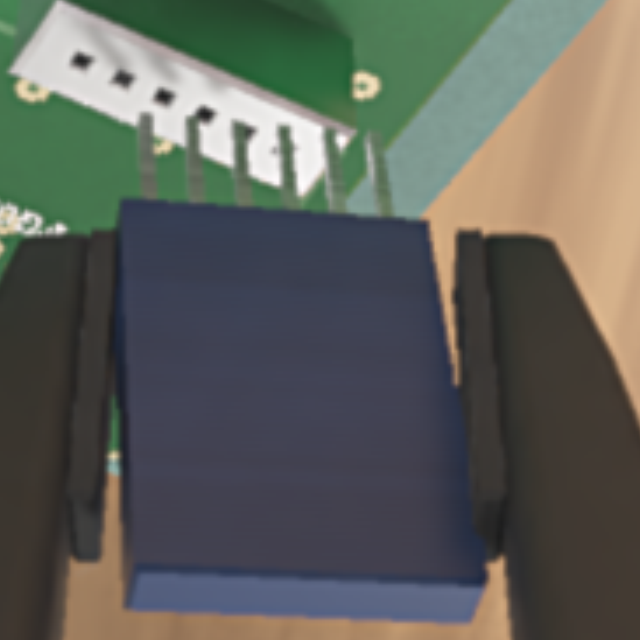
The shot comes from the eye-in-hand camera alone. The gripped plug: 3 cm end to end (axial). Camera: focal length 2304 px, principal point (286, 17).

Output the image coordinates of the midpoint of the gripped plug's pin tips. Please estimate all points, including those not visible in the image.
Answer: (260, 126)
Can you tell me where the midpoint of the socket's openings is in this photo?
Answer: (184, 107)
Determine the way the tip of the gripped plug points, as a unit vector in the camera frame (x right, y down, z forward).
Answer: [-0.08, -0.67, 0.74]
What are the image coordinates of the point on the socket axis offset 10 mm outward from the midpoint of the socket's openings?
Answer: (178, 235)
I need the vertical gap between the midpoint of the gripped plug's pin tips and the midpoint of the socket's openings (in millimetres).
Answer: 1.3
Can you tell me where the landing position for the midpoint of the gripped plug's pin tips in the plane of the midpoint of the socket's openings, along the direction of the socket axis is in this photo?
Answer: (260, 110)
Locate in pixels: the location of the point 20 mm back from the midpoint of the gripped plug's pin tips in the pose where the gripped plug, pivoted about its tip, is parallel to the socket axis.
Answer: (256, 406)
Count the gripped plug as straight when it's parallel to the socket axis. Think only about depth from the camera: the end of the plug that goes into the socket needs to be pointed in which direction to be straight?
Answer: Away from the camera
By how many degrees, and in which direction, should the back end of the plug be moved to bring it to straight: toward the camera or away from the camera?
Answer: 2.8°, toward the camera
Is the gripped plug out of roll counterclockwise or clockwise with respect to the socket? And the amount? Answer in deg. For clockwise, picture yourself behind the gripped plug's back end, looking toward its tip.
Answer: 19.6° counterclockwise
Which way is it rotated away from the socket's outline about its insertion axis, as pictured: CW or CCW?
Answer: CCW
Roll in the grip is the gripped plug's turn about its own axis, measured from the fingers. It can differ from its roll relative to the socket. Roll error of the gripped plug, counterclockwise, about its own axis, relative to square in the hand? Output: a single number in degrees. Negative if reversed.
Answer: -10.9
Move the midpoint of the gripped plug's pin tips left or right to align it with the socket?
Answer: left
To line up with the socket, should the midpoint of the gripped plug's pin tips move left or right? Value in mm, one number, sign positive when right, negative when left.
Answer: -4.2
